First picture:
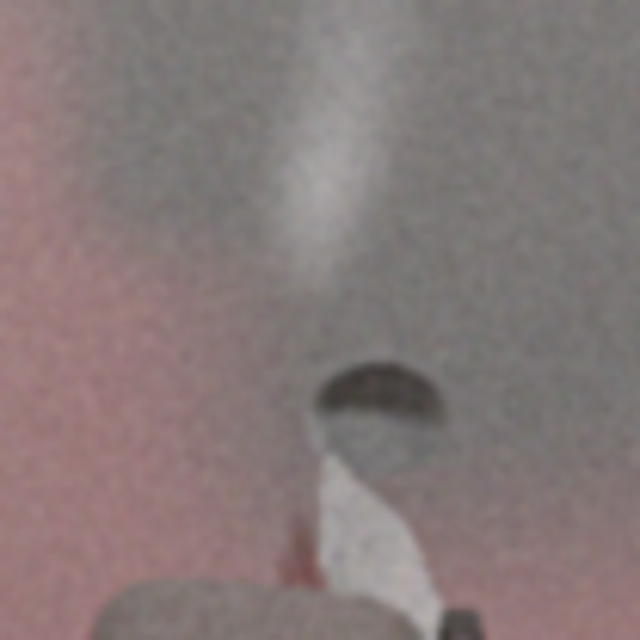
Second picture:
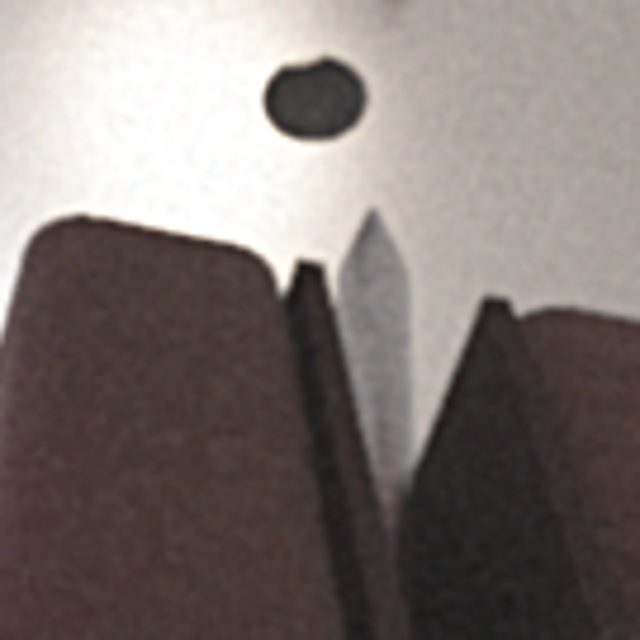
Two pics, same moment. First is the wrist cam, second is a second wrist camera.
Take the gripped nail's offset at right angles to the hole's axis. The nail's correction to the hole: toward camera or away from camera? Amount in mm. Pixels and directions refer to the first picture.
Away from camera, 2.5 mm.

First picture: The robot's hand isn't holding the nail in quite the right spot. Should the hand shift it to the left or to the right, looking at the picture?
It should shift it to the right.

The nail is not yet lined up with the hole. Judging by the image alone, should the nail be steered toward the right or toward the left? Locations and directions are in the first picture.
Toward the right

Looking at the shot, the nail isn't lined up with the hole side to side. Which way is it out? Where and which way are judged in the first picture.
Left

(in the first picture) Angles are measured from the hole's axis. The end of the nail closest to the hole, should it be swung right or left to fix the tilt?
It should be swung right.

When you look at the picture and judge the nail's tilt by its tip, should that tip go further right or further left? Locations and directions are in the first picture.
The tip should go further right.

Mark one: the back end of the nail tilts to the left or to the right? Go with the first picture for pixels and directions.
right
